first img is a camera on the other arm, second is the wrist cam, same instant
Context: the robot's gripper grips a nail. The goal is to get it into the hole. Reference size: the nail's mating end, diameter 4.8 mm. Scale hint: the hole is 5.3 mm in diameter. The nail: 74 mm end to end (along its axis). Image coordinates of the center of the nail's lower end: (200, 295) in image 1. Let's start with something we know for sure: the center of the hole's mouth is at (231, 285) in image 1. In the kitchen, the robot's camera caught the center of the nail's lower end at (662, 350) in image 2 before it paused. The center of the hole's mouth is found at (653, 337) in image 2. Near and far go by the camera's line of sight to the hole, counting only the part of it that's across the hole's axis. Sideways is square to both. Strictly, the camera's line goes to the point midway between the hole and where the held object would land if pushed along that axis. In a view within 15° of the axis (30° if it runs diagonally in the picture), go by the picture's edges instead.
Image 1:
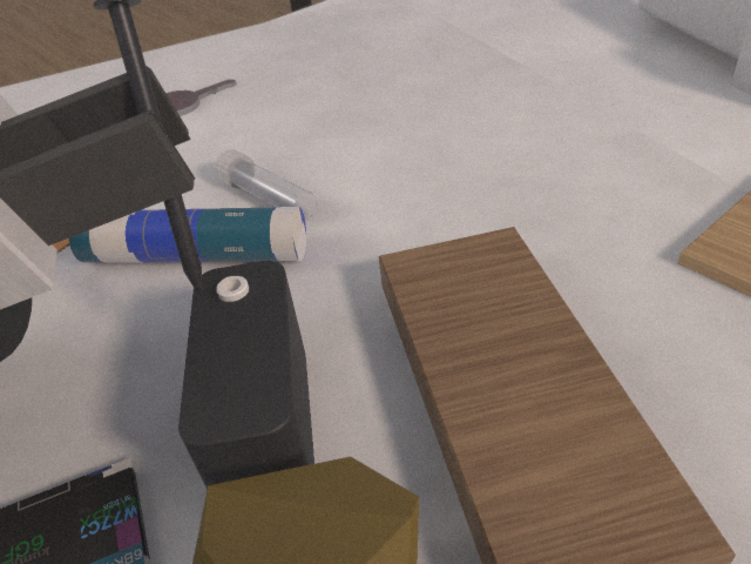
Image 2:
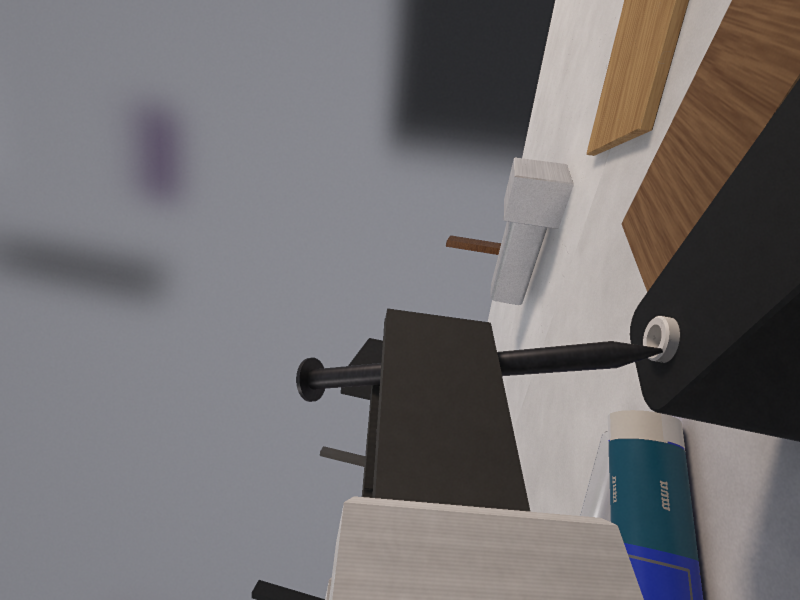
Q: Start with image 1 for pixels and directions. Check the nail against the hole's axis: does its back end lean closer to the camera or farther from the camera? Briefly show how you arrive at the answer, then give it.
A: If it were straight, the nail would be seen about 52° from end-on
It's seen about 76° from end-on
Its back end leans 76 - 52 = 24° farther from the camera, so its tip points closer to the camera
=> farther
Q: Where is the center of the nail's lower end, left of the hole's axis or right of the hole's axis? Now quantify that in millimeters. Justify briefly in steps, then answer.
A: Tip at (200, 295), hole at (231, 285)
Gap along the axis ≈ 2.8 mm
Pushed straight in, it lands at (202, 302)
Its miss has a component of 32.8 px left
Scale that way ≈ 3.75 px/mm
Offset = 32.8 / 3.75 = 8.7 mm
=> 8.7 mm left
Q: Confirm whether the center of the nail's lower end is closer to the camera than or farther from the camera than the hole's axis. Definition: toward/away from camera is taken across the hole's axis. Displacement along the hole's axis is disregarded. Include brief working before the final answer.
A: Image 1: tip at (200, 295), hole at (231, 285)
Image 2: tip at (662, 350), hole at (653, 337)
Let g be the gap along the axis, d the offset away from image 1's camera, and s the offset to the right in image 1
s ≈ -8.8 mm
In image 1 it looks -0.1 mm out along the axis: 0.78 g + 0.62 d + 0.02 s = -0.1
In image 2 it looks 1.9 mm across the axis (down is positive): 0.84 d - 0.53 s = 1.9
Solving: g = 2.7 mm, d = -3.3 mm
=> closer
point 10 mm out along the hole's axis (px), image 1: (222, 257)
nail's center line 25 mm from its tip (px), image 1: (174, 203)
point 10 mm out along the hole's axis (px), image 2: (599, 328)
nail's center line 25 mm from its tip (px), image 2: (512, 362)
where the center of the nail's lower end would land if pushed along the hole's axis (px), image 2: (679, 353)
